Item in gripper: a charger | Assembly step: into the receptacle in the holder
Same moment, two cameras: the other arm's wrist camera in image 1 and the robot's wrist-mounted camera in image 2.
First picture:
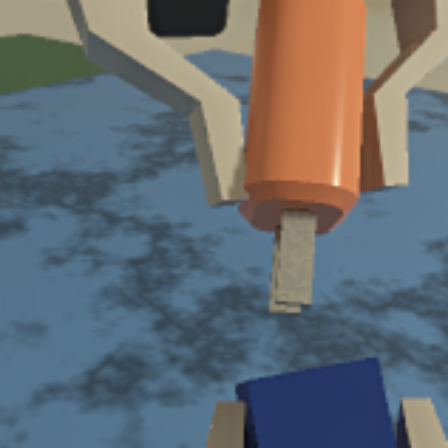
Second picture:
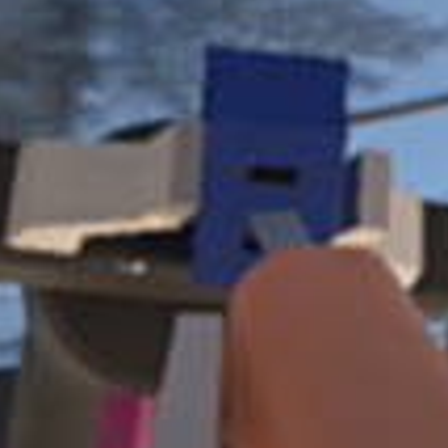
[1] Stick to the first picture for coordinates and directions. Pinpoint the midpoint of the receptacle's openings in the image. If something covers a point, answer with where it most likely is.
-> [299, 372]
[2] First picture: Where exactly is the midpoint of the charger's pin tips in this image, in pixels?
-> [288, 310]
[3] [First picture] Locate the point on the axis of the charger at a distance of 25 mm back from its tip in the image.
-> [297, 186]
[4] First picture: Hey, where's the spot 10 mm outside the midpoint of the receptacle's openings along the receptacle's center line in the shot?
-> [289, 319]
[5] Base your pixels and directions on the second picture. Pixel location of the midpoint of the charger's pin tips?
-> [268, 253]
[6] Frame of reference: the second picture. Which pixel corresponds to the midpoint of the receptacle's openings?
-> [268, 211]
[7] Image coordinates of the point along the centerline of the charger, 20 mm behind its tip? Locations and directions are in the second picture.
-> [306, 341]
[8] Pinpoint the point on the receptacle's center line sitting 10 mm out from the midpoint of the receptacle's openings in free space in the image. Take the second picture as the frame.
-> [268, 246]
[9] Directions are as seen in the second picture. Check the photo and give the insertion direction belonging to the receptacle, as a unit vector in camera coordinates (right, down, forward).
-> [-0.02, -0.39, 0.92]
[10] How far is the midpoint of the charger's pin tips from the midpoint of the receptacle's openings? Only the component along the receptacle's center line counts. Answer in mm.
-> 11.7 mm
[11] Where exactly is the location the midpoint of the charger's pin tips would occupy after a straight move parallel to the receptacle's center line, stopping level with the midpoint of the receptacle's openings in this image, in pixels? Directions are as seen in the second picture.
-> [268, 211]
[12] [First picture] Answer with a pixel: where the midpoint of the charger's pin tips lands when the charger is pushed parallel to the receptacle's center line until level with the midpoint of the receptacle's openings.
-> [299, 372]
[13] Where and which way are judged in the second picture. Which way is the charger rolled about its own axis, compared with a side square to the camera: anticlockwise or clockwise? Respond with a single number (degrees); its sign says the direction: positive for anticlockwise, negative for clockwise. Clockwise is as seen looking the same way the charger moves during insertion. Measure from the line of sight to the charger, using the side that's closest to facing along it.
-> -26
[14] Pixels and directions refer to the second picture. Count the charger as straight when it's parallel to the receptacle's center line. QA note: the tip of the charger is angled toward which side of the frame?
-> Left
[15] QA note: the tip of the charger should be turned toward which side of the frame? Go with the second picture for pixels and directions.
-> Right
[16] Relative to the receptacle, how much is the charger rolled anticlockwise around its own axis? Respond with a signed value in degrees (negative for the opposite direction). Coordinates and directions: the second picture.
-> -1
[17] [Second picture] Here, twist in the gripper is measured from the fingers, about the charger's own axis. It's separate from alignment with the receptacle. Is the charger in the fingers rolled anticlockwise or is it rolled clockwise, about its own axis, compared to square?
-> Clockwise
